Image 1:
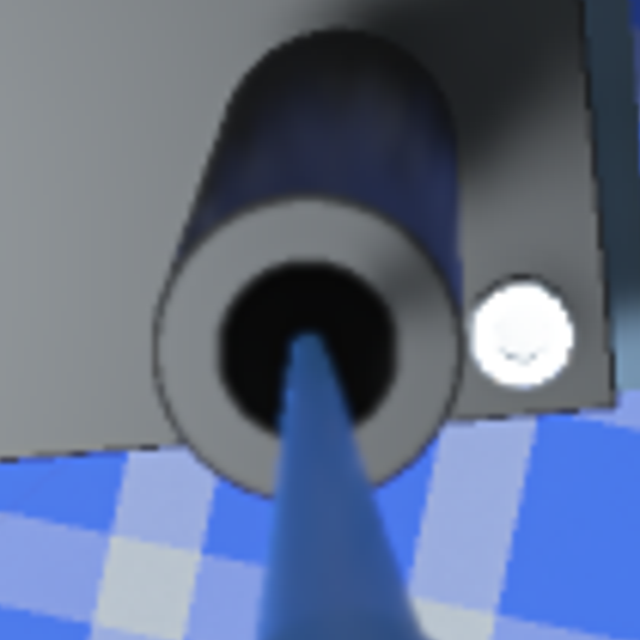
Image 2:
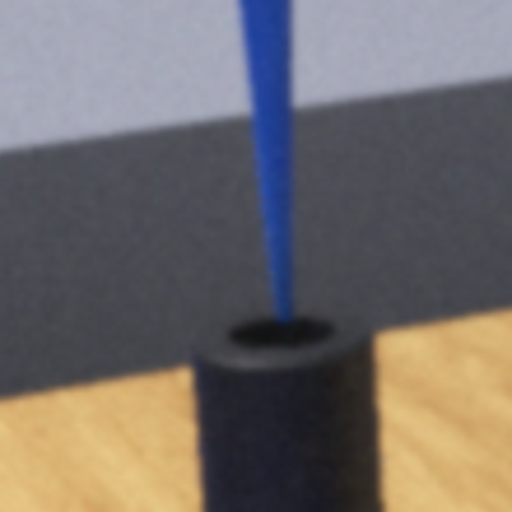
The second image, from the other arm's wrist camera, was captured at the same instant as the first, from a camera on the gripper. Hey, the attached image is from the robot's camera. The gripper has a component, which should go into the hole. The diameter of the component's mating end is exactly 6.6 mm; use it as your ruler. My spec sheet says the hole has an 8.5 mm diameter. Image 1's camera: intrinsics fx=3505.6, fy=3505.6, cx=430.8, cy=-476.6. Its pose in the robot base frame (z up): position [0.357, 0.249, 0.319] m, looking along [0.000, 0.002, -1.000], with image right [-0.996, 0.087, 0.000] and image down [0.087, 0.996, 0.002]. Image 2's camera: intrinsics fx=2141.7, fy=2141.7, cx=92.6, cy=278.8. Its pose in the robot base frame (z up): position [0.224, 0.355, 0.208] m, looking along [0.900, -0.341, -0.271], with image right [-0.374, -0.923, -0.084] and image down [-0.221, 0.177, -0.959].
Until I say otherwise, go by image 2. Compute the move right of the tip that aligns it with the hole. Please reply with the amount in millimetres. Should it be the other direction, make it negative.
-0.4
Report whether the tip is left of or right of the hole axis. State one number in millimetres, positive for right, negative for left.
0.4
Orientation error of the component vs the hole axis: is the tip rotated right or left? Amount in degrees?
0.0°
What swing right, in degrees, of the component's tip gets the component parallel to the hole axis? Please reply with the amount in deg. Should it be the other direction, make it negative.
0.0
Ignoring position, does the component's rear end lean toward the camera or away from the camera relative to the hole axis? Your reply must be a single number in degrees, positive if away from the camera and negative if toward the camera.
-3.8
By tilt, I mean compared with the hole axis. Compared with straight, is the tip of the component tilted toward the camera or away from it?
The tip is tilted 3.8° away from the camera.
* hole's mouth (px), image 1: (307, 350)
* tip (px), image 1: (308, 349)
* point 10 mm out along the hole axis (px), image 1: (299, 406)
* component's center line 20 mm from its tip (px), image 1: (321, 480)
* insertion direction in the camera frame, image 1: [0.00, 0.00, 1.00]
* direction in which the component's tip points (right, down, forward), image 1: [-0.06, -0.02, 1.00]
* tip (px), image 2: (285, 317)
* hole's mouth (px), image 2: (281, 332)
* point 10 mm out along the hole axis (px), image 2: (273, 206)
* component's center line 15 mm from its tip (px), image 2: (273, 128)
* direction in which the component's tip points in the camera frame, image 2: [0.09, 0.94, 0.33]
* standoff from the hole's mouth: 1.2 mm
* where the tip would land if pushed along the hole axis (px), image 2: (286, 332)
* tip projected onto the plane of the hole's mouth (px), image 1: (309, 342)
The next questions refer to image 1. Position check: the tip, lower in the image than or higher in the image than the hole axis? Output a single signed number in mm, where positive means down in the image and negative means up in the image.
-0.4
